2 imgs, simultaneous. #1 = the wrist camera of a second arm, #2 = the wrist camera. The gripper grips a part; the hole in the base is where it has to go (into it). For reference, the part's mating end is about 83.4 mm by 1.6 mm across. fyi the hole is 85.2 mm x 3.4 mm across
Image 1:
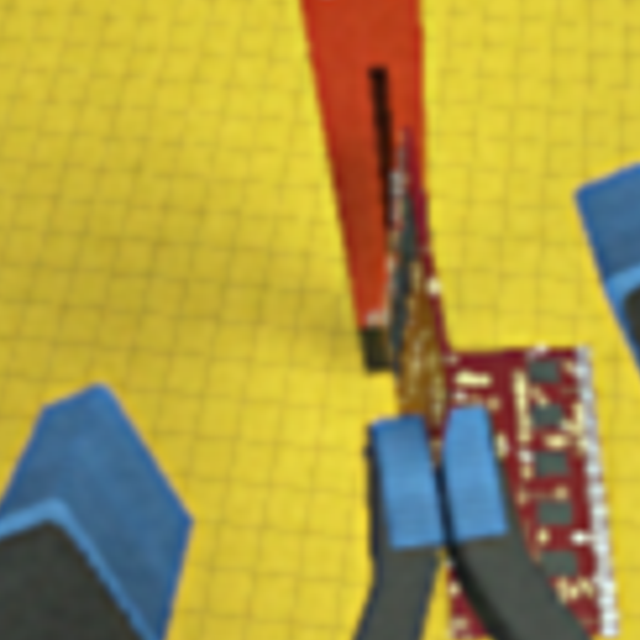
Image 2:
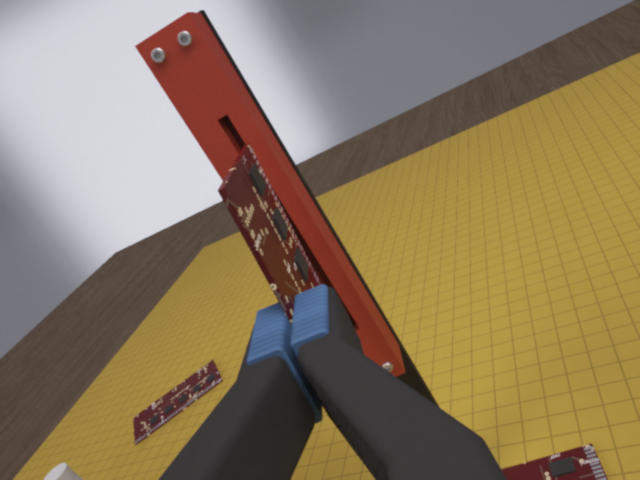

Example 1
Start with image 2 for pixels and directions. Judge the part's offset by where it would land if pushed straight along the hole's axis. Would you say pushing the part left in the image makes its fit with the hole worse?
No
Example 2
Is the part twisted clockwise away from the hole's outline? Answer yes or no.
Yes
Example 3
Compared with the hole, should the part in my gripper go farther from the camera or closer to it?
It should go closer to the camera.
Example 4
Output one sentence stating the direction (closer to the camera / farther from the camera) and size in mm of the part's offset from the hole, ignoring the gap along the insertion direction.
The part is 7 mm farther from the camera.
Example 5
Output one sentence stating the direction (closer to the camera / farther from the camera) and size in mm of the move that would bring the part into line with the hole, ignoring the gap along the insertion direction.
Move it 7 mm closer to the camera.
